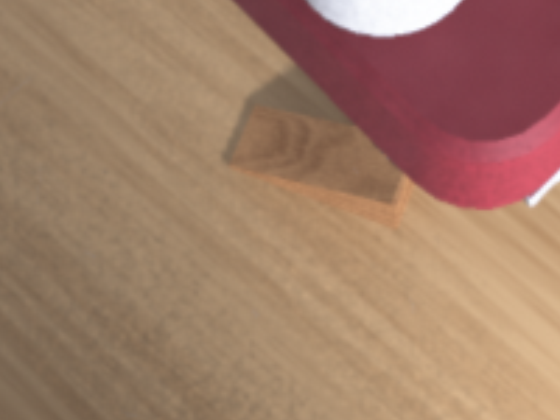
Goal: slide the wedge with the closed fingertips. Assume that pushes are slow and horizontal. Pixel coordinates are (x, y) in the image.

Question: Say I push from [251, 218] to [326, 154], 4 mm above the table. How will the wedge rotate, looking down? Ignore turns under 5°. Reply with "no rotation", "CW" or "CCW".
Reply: CW
